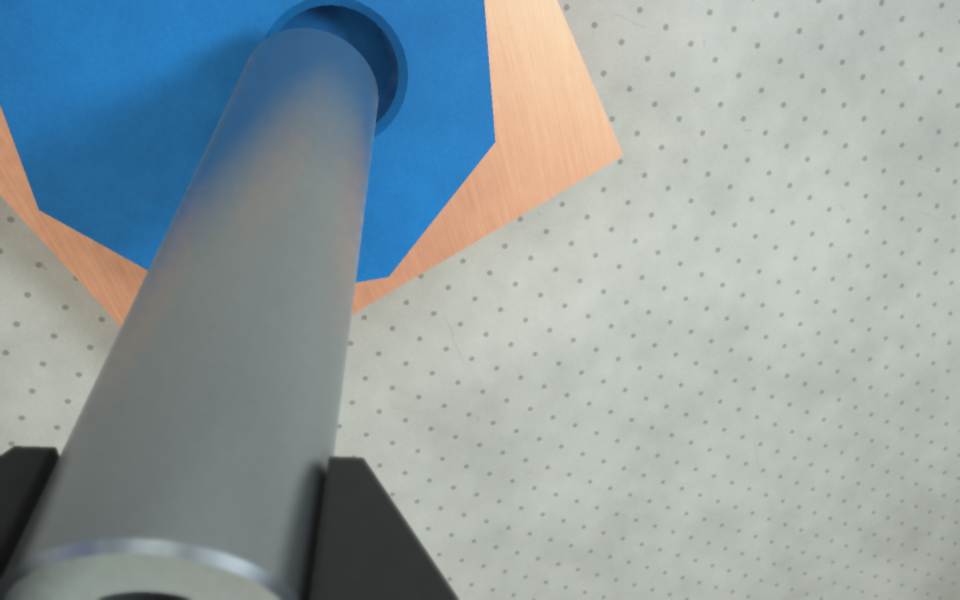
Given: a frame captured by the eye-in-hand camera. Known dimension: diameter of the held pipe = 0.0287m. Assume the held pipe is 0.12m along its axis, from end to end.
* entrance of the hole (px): (334, 75)
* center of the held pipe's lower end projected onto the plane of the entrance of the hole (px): (309, 83)
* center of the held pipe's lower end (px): (311, 94)
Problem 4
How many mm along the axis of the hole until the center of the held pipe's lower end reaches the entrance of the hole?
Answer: Unclear from nearly end-on: roughly 0 to 19 mm. A look from the side would settle it.
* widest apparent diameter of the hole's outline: 136 px
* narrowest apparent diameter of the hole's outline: 129 px
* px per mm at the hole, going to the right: 4.4
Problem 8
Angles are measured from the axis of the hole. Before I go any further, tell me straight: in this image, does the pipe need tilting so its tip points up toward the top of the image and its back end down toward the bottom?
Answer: No
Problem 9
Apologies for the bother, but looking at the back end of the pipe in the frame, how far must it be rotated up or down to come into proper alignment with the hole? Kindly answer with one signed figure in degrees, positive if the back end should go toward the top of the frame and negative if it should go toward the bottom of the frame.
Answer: +14°
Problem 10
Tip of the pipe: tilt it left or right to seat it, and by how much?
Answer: Left by 10°
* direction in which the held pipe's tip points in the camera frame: [-0.05, -0.63, 0.77]
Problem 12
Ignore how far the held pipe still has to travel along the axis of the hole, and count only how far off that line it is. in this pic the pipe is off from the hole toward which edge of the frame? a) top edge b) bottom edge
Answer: b
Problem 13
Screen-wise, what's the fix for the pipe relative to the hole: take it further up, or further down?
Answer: Take it further up on the screen.
